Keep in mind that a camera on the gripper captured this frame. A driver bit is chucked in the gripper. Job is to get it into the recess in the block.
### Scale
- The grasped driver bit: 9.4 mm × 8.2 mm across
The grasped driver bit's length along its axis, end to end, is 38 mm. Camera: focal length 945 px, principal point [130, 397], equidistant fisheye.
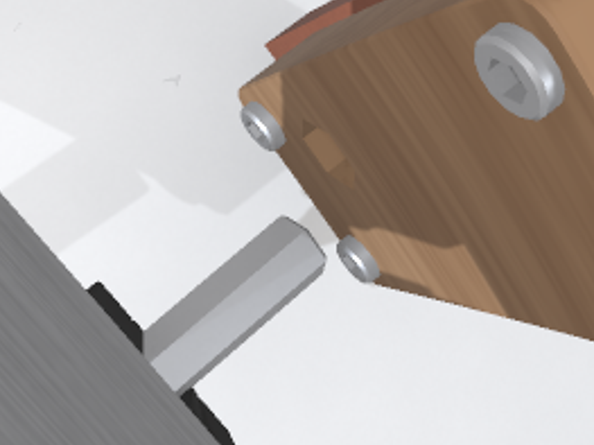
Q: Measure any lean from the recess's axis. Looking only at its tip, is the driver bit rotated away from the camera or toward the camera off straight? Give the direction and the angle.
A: Away from the camera, 5°
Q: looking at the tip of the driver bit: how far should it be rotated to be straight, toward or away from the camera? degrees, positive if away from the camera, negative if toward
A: -5°
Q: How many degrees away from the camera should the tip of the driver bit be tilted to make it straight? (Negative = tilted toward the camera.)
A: -5°
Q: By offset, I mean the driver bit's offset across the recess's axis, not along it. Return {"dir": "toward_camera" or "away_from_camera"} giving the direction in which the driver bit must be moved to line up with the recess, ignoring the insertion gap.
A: {"dir": "toward_camera"}
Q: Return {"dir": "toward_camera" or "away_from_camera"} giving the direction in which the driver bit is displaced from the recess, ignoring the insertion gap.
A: {"dir": "away_from_camera"}
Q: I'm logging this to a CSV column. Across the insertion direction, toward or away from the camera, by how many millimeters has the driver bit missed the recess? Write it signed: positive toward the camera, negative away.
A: -13
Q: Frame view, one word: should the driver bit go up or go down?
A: up
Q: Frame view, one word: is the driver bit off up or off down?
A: down
